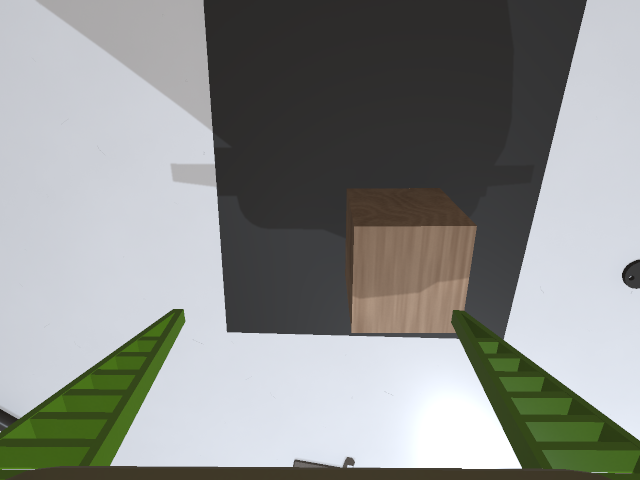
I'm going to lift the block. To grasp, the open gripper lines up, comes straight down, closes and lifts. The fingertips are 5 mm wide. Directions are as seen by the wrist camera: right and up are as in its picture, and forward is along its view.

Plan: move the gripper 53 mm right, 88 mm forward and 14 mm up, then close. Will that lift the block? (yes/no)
yes

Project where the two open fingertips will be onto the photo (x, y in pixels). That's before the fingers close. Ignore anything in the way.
(327, 261) and (494, 262)

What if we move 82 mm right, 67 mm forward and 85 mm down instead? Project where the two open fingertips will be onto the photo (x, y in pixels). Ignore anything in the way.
(383, 454) and (568, 455)

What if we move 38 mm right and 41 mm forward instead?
(296, 298) and (505, 299)
